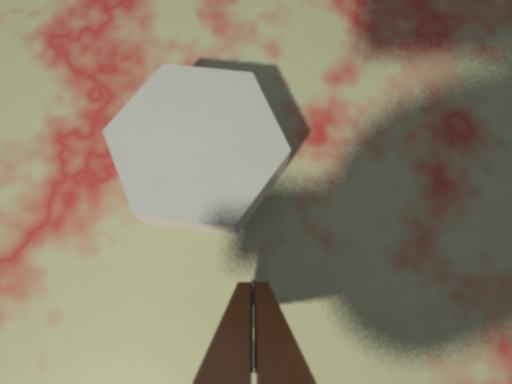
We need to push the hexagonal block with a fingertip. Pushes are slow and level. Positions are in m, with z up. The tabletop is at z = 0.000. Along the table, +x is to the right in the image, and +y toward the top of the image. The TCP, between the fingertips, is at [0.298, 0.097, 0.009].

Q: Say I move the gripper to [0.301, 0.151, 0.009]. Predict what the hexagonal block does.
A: It slides, and turns counterclockwise by about 25° (seen from above).
